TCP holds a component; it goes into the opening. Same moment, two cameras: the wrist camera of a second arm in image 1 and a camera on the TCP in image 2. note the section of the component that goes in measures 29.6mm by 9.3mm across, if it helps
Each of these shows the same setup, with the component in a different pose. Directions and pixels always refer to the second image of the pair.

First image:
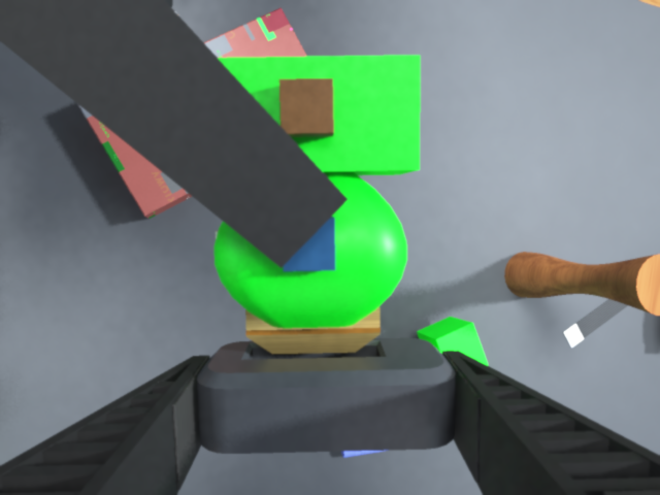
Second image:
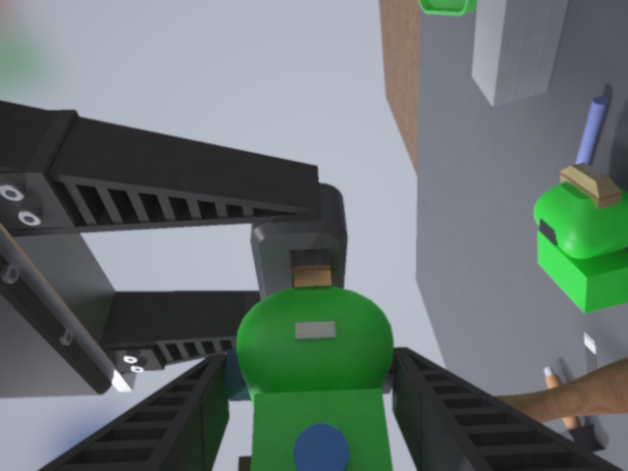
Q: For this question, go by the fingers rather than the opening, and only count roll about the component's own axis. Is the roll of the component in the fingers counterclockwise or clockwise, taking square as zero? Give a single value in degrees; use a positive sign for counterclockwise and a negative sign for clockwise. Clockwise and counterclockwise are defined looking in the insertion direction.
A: 0
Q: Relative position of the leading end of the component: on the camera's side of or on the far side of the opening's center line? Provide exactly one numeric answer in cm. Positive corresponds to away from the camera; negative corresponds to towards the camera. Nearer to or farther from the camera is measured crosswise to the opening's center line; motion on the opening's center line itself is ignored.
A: 0.00
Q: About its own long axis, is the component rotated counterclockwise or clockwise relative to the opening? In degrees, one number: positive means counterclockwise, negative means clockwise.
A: 0
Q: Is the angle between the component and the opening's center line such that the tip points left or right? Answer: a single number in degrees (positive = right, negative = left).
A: 0
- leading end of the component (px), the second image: (312, 284)
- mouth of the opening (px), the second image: (312, 283)
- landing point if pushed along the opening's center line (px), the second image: (312, 283)
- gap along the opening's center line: 0.01 cm

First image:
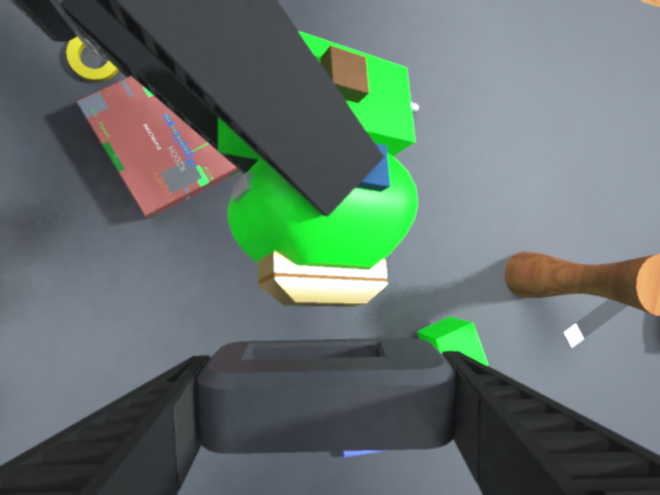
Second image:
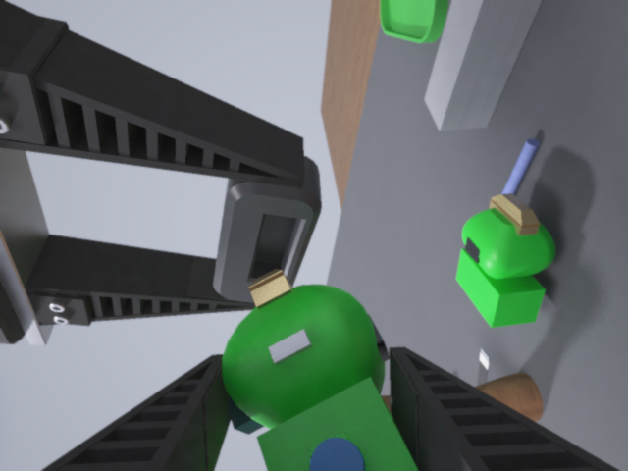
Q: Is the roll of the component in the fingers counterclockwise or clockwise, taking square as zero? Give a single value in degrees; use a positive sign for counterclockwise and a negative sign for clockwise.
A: +15
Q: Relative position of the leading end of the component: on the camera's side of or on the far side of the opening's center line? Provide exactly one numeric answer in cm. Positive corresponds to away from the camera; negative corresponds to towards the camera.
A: +0.32
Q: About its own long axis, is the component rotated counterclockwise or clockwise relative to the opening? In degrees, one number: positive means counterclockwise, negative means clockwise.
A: +30
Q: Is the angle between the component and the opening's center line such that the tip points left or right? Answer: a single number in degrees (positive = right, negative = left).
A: -21
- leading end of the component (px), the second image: (277, 288)
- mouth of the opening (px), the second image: (274, 253)
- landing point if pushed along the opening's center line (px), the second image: (277, 259)
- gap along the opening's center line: 1.02 cm
